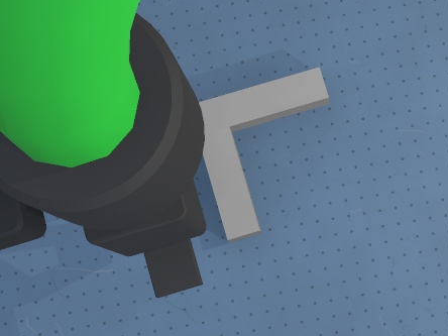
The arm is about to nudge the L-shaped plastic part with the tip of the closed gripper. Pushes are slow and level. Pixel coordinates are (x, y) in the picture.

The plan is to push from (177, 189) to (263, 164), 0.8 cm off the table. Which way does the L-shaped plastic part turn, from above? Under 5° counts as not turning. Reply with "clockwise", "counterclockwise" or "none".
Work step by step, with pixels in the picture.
In the picture, it goes mostly right.
The center of mass is at (246, 139).
The push's line passes below the center of mass.
Pushing right, below the center of mass, turns it counterclockwise.
Answer: counterclockwise
